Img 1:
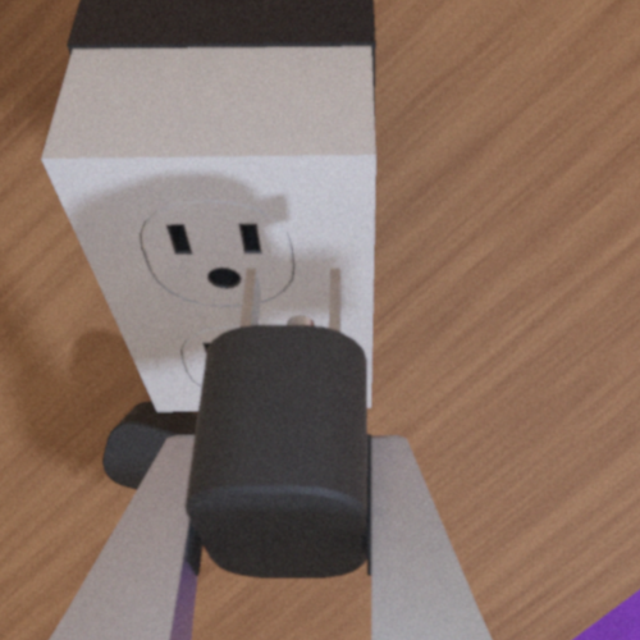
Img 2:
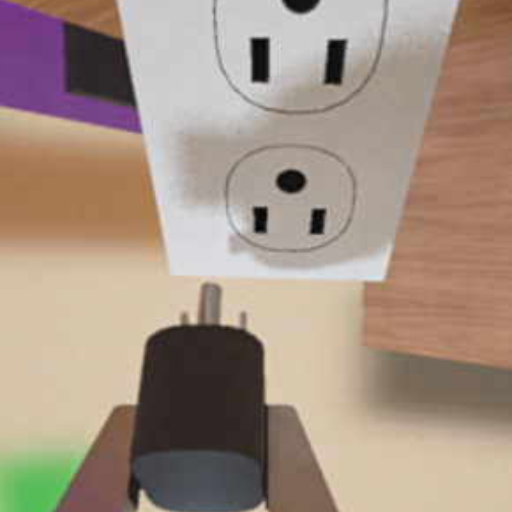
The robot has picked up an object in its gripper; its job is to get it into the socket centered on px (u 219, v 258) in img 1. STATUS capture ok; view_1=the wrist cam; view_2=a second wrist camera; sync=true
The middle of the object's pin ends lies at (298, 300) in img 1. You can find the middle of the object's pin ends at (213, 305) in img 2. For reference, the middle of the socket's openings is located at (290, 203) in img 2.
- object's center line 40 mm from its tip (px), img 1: (282, 539)
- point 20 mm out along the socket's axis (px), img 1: (210, 347)
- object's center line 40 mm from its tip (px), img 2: (201, 485)
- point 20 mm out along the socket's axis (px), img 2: (289, 274)
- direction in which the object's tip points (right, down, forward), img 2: [0.00, -0.84, 0.54]
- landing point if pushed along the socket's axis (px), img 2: (219, 240)
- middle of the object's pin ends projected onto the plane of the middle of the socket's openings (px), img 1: (300, 212)

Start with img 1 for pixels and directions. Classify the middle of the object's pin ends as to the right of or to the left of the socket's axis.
right

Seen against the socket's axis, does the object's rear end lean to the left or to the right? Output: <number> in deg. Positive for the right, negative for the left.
-2

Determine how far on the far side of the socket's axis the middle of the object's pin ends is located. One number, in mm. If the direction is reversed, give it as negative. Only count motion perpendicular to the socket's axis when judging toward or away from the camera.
-14.0

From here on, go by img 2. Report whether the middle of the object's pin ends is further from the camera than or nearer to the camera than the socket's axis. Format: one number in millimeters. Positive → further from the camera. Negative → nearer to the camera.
+12.5

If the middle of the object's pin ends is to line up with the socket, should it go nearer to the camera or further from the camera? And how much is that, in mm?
nearer, 12.5 mm
